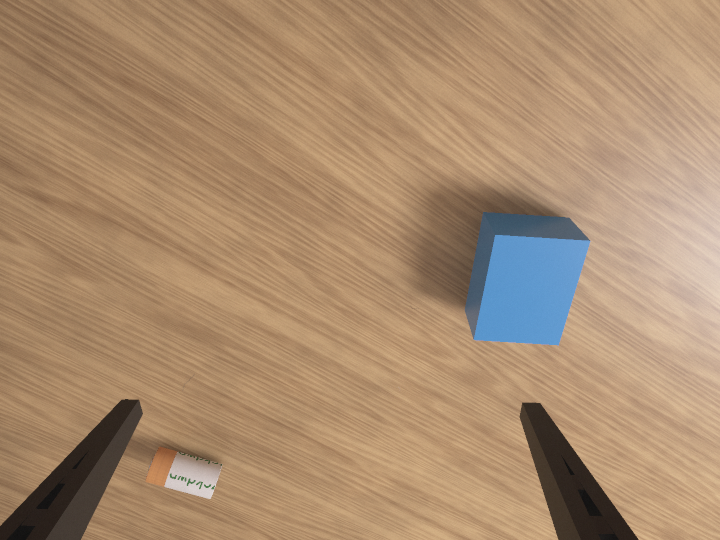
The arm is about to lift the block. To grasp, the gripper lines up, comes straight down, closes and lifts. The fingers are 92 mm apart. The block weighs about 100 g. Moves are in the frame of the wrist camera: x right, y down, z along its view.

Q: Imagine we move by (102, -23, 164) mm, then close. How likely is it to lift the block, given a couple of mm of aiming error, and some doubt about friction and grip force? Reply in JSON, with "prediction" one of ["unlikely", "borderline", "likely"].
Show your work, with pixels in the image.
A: Open fingertips: (445, 287) and (607, 288)
Their height above the table: 27 mm
Way in: clear.
The fingers overlap it by 6 mm from their tips.
Width at the pads: 50 mm
Once gripped, the pads press on it head-on.
Weight: about 100 g
Center of mass: (521, 279), 0 mm horizontally from the middle of where it's gripped
The pads can hold that.
Answer: {"prediction": "likely"}
